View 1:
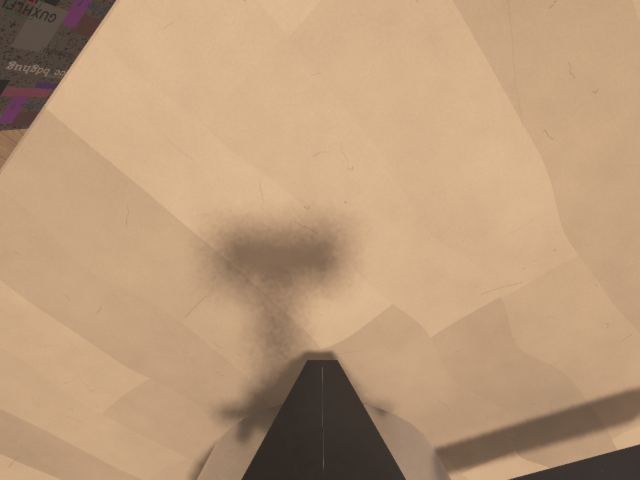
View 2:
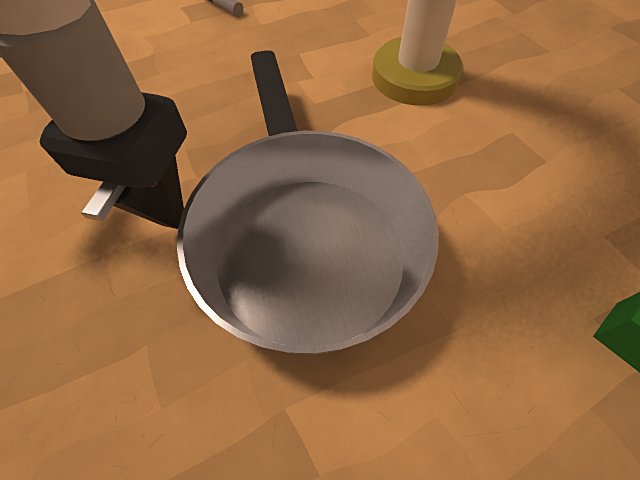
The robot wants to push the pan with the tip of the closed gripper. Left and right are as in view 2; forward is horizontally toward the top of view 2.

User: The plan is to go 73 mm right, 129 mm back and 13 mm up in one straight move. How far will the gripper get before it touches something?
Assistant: About 27 mm
